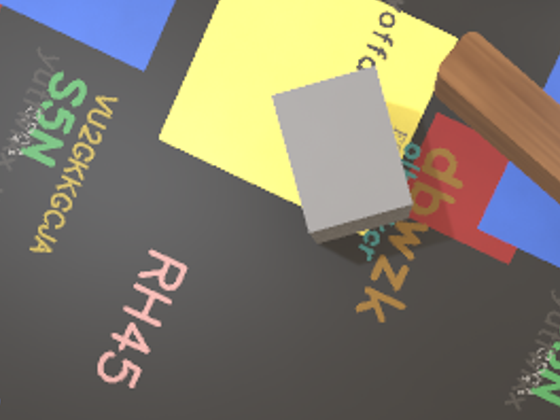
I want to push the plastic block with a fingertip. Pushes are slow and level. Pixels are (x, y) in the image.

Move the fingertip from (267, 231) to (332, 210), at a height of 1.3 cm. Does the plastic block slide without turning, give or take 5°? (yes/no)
no
